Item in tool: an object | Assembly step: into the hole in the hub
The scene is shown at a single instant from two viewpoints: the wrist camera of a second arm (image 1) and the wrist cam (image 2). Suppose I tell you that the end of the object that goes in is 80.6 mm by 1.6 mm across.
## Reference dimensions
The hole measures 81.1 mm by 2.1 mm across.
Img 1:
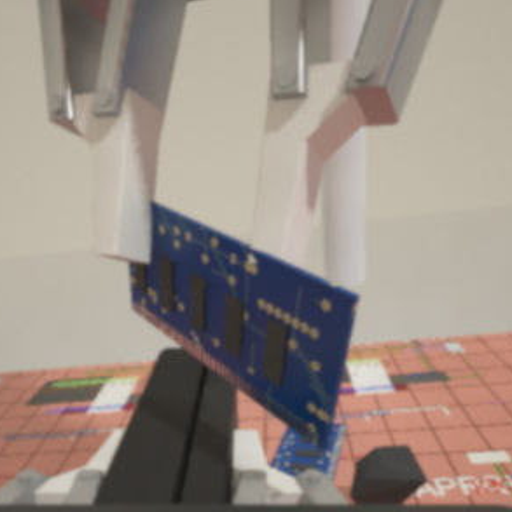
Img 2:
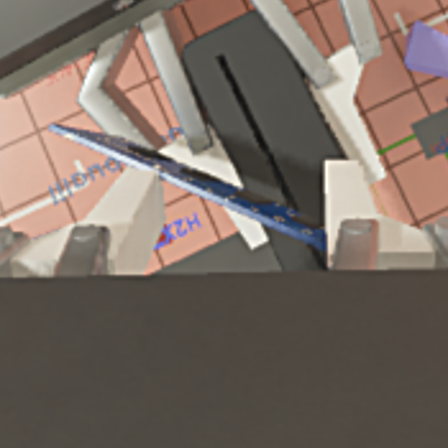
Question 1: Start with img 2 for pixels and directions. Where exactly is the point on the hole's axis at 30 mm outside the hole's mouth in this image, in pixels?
[268, 193]

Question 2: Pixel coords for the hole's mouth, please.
[281, 183]

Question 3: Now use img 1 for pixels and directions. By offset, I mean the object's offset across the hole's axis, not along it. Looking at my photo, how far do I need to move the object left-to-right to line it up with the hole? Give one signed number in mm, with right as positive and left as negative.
-5.4 mm

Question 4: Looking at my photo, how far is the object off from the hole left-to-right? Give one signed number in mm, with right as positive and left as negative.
+5.4 mm

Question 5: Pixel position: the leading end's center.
[211, 367]

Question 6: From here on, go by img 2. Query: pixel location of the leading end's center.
[254, 196]

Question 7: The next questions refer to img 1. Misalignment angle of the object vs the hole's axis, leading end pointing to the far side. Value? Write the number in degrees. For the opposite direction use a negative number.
8.2

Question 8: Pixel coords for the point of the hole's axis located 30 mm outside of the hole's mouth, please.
[188, 319]

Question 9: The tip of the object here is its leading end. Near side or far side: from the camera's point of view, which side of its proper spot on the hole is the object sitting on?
Near side

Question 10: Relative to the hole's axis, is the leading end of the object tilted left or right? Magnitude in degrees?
left, 2.8°

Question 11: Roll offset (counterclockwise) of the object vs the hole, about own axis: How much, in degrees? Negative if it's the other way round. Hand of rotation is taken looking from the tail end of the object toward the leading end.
42.1

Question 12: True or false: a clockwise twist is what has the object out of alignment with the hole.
False

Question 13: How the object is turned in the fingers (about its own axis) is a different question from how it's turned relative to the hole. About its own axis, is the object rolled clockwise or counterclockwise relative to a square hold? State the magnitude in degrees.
clockwise, 23.5°

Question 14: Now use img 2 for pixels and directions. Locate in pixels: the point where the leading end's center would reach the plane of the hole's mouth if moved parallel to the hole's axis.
[263, 191]

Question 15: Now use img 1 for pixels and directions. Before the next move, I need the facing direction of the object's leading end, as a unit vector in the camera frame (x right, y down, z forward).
[-0.06, 0.83, 0.56]

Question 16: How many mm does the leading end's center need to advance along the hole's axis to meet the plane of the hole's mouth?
16.8 mm

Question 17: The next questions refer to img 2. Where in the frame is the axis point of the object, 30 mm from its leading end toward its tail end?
[218, 196]

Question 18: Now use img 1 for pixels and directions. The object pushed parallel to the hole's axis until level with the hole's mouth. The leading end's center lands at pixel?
[213, 421]

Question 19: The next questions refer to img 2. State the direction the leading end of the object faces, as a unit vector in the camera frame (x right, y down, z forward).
[0.20, 0.20, 0.96]

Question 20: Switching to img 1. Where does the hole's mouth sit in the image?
[193, 419]

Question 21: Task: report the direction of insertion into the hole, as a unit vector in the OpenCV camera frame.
[0.01, 0.90, 0.44]

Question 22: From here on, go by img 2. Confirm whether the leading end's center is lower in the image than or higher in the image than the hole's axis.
lower

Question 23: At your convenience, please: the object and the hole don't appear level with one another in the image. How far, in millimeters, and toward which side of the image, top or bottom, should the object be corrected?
Toward the top, 2.0 mm
